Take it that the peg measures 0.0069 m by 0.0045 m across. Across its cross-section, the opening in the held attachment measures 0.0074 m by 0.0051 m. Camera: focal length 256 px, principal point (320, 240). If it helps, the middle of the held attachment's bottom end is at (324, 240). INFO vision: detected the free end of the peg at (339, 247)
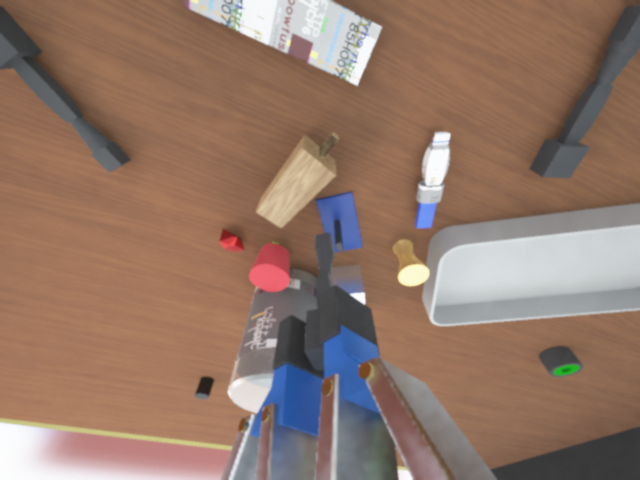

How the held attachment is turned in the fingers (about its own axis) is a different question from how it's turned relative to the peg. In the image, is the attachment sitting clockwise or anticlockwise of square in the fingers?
clockwise
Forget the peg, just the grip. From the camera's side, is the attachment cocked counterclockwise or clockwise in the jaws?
clockwise
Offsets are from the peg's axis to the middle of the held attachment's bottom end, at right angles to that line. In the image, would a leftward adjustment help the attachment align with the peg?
No
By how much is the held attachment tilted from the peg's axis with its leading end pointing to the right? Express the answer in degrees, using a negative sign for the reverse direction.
0
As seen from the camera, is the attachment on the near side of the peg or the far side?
near
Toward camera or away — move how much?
6.4 mm away from the camera.
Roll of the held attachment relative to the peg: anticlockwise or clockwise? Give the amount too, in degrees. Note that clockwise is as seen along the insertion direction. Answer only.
0 degrees
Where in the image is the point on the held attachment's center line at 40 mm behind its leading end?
(325, 285)
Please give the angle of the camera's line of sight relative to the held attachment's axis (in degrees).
38 degrees
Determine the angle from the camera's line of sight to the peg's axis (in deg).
40 degrees
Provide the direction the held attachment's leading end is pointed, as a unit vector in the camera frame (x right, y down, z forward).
[0.01, -0.61, 0.79]
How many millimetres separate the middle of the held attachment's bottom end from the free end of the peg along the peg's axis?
0.2 mm
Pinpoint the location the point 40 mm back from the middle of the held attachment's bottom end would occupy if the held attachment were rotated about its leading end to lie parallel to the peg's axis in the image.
(325, 285)
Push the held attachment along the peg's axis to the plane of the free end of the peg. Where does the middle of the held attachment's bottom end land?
(324, 240)
